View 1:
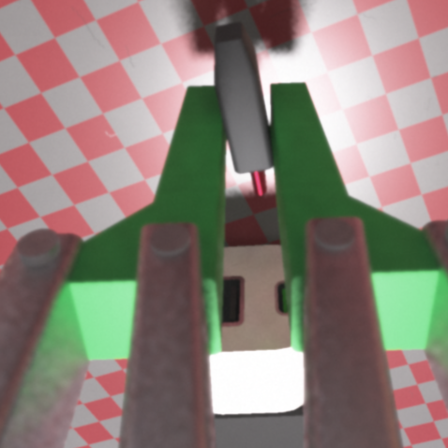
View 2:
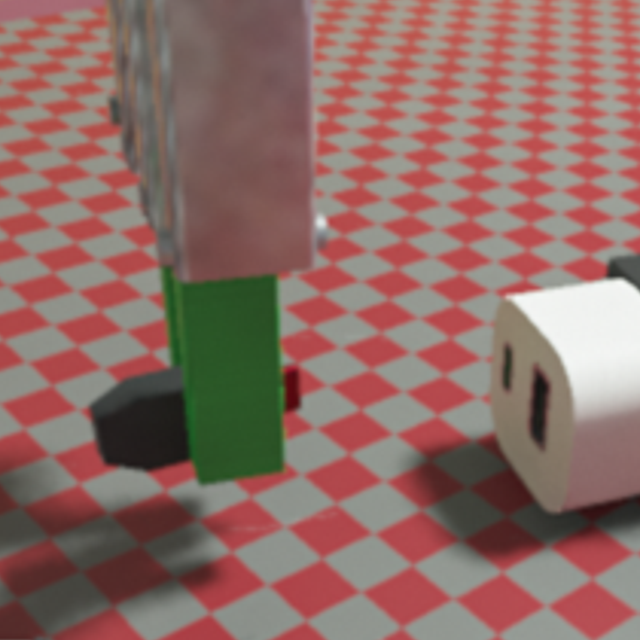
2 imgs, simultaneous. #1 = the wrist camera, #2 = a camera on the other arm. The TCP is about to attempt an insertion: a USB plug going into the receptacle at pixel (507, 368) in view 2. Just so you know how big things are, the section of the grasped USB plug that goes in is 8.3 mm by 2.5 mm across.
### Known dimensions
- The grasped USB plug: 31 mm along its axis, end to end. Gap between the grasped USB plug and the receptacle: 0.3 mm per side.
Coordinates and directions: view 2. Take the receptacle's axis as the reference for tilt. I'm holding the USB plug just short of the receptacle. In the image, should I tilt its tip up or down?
Down
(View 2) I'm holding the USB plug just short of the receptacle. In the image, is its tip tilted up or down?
Up
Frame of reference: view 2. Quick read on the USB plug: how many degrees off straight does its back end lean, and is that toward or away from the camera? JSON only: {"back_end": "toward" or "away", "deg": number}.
{"back_end": "toward", "deg": 4}
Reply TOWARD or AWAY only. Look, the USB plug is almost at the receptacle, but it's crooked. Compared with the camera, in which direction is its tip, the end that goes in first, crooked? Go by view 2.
AWAY
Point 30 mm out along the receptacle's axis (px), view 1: (277, 195)
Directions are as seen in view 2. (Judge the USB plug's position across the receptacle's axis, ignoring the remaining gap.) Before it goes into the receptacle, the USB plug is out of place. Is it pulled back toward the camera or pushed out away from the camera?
Pulled back
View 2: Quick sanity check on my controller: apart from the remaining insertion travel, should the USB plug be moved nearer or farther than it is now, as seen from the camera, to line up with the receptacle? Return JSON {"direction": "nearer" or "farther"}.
{"direction": "farther"}
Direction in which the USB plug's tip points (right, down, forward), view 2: [0.86, -0.26, 0.44]
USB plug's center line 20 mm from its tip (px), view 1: (241, 91)
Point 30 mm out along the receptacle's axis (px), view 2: (340, 397)
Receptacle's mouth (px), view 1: (284, 297)
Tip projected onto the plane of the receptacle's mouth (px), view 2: (516, 348)
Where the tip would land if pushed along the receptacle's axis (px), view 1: (272, 318)
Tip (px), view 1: (260, 182)
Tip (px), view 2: (298, 386)
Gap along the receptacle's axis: 37.7 mm
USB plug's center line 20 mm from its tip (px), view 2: (172, 416)
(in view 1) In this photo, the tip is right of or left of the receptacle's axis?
Left
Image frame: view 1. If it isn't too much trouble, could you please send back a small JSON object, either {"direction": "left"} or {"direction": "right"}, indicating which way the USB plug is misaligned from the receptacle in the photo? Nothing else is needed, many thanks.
{"direction": "left"}
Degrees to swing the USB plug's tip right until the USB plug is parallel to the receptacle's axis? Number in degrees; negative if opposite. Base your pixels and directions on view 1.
-6
